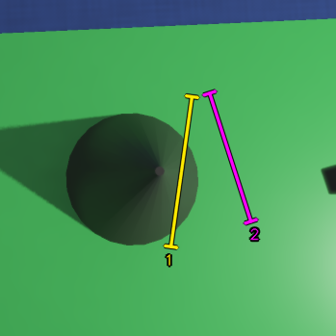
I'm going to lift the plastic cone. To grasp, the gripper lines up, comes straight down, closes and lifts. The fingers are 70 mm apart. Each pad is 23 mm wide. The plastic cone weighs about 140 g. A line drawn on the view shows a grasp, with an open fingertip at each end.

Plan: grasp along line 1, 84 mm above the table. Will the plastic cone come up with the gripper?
No.
